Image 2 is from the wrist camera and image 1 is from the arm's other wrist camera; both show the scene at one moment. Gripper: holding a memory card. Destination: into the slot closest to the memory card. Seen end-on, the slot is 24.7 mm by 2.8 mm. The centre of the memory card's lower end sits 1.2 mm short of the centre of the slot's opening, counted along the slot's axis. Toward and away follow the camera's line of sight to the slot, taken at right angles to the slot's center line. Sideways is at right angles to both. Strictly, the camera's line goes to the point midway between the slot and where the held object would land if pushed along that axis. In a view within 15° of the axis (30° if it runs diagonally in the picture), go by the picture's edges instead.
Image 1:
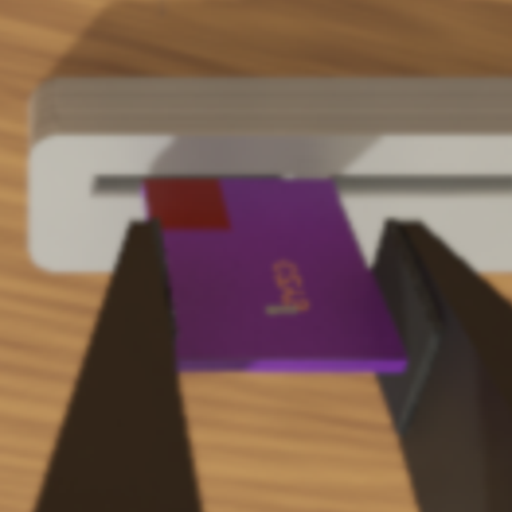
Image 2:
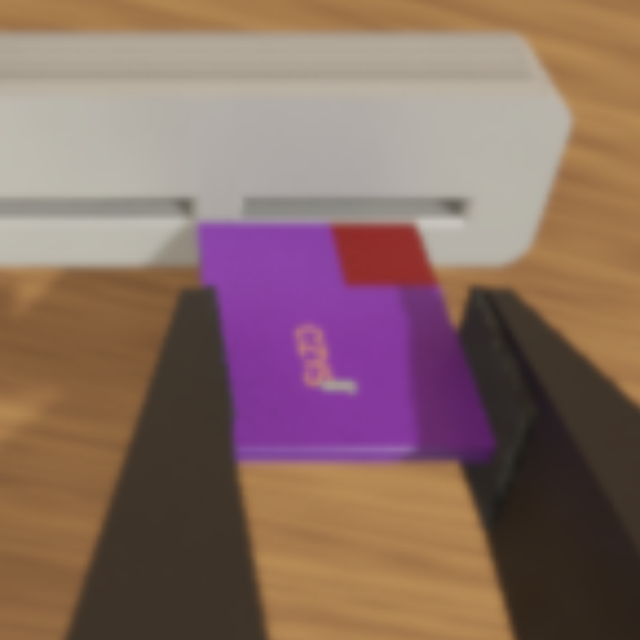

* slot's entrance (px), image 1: (191, 186)
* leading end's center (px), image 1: (236, 184)
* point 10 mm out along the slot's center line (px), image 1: (201, 236)
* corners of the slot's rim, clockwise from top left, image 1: (95, 177), (289, 177), (286, 194), (94, 194)
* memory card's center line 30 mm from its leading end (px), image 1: (283, 353)
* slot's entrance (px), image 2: (353, 211)
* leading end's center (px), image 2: (305, 226)
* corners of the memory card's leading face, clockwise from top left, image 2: (197, 219), (416, 219), (412, 233), (195, 233)
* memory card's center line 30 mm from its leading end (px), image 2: (355, 438)
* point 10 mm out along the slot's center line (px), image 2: (371, 270)
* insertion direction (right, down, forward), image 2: [0.00, -0.65, 0.76]
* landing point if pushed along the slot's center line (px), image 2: (303, 219)
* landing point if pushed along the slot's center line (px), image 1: (234, 179)
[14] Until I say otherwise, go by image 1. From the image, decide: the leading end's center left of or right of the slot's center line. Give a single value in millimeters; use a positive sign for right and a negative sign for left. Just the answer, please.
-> 5.5
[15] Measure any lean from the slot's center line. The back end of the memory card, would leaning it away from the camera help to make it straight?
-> Yes
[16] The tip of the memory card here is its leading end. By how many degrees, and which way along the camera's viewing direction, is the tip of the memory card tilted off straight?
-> 1.7° away from the camera
